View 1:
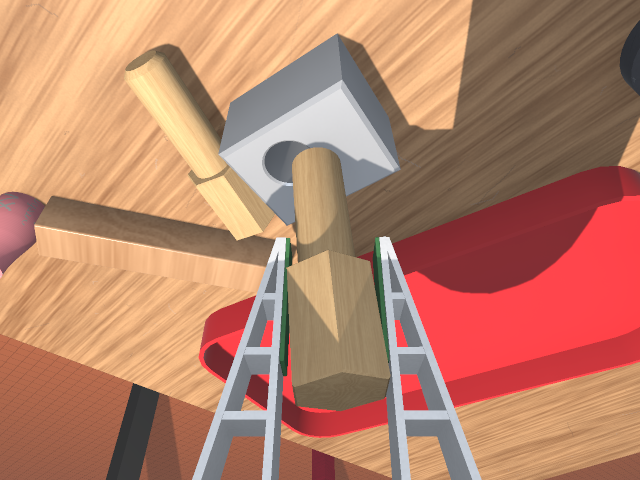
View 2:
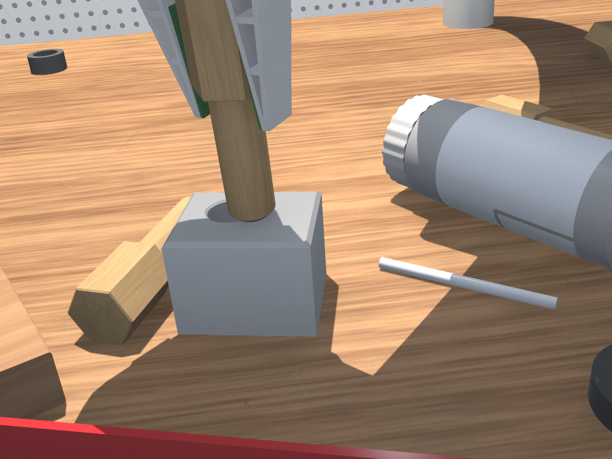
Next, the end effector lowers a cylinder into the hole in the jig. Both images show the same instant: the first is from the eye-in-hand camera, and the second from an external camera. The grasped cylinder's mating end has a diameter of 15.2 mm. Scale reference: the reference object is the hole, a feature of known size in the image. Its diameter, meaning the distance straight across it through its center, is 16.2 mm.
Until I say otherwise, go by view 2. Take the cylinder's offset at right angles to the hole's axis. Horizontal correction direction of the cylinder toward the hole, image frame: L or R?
L

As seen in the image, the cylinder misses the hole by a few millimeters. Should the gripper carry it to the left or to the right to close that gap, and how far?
To the left, 7 mm
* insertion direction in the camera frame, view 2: [0.07, 0.88, 0.48]
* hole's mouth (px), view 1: [290, 164]

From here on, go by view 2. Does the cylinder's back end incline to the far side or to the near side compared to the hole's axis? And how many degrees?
7° to the near side
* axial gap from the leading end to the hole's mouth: 0.1 cm
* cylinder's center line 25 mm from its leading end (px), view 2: [241, 143]
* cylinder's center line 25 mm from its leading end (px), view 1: [322, 222]
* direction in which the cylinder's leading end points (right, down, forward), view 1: [-0.08, -0.78, 0.62]
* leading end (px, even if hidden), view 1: [315, 162]

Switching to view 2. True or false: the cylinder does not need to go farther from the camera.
False

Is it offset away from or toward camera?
Toward
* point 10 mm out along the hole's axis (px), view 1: [289, 183]
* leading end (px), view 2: [252, 212]
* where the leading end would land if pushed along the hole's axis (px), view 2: [252, 214]
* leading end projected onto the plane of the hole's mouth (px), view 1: [315, 160]
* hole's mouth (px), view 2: [231, 209]

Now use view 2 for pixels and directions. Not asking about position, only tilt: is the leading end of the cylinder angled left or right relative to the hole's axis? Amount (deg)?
2° right

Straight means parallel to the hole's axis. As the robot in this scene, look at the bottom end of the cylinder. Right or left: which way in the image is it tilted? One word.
right

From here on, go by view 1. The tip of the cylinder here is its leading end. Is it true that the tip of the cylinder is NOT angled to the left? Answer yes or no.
no

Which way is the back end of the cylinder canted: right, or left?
It's canted right.

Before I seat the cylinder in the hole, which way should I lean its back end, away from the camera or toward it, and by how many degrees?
Toward the camera, by 6 degrees.

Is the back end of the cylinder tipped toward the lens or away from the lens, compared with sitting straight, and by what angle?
Away from the lens, 6°

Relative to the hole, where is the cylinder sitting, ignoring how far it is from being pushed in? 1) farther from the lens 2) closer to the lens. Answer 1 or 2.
2

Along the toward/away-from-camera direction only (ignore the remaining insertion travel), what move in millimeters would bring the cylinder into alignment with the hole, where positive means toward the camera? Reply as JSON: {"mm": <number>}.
{"mm": -2}
